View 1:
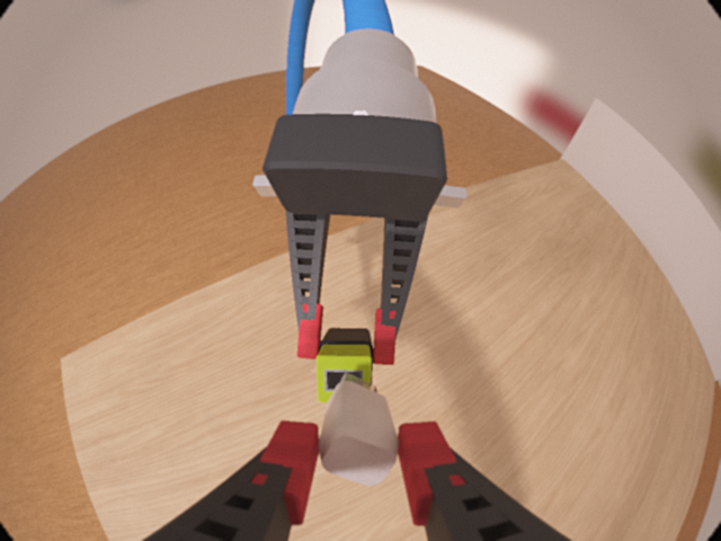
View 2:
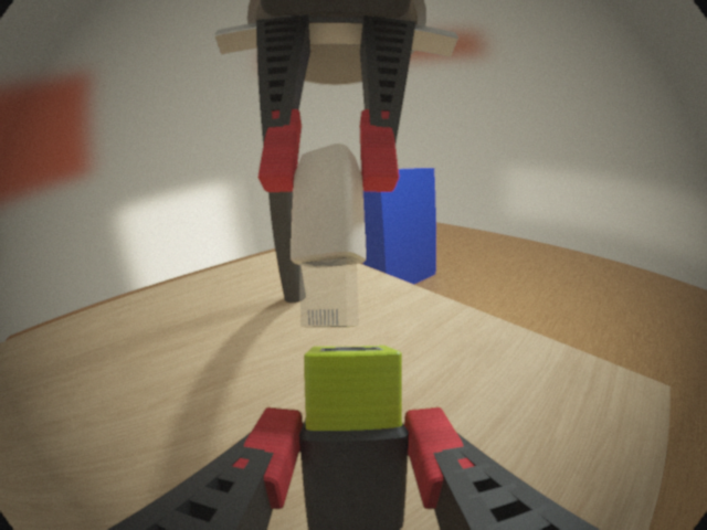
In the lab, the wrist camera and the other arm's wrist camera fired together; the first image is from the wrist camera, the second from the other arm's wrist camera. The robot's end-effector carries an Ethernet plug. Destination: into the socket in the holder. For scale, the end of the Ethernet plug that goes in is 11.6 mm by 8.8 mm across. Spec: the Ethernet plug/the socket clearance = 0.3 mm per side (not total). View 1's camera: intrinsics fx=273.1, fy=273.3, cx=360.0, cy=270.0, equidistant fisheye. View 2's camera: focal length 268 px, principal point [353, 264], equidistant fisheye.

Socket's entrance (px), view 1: [343, 380]
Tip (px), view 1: [356, 386]
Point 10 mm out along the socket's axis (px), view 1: [342, 392]
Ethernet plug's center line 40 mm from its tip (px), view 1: [358, 453]
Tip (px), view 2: [329, 326]
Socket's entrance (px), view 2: [351, 349]
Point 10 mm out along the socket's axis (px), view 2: [350, 306]
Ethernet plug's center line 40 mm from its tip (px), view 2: [328, 169]
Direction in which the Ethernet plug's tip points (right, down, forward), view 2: [0.03, 0.98, -0.19]
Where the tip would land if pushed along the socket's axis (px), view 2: [330, 349]
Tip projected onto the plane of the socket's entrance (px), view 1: [356, 380]
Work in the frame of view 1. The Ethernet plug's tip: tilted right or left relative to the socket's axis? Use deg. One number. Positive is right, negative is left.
-0.9
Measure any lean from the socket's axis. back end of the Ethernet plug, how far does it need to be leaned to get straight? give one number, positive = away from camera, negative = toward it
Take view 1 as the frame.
+2.0°
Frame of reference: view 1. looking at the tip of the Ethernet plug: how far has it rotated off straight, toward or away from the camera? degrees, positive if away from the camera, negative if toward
+2.0°
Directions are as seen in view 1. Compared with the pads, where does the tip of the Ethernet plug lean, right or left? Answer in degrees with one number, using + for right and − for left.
-1.1
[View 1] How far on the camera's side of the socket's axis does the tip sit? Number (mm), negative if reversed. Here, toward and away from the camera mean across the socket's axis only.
0.4
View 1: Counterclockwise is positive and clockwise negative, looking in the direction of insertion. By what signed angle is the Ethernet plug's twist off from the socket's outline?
-26.2°
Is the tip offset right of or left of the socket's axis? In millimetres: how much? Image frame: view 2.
Left, 4.7 mm
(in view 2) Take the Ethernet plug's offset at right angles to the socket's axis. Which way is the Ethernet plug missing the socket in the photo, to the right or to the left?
It's missing it to the left.
